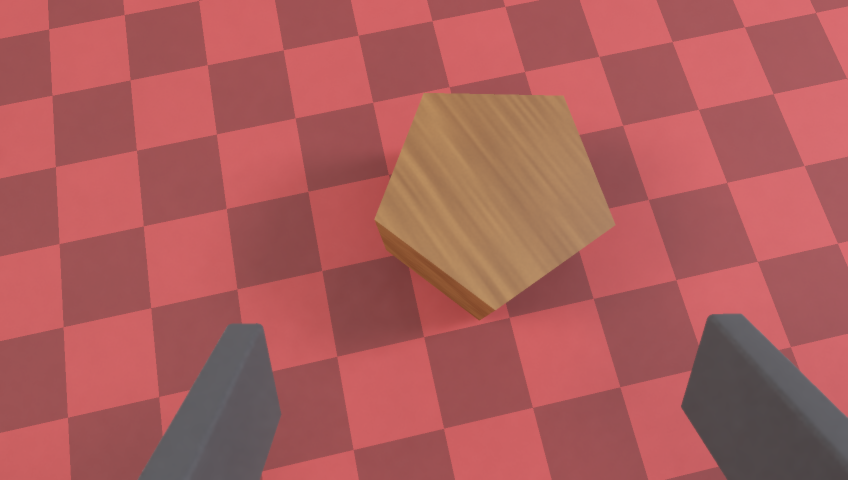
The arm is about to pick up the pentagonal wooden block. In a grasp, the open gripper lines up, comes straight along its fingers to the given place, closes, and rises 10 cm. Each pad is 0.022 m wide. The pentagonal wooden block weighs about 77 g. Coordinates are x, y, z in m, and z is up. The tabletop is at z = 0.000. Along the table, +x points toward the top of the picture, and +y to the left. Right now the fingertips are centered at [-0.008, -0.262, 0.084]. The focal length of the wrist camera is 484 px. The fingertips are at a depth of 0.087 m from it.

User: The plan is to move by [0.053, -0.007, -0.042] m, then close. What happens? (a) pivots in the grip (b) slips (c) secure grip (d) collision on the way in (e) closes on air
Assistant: c
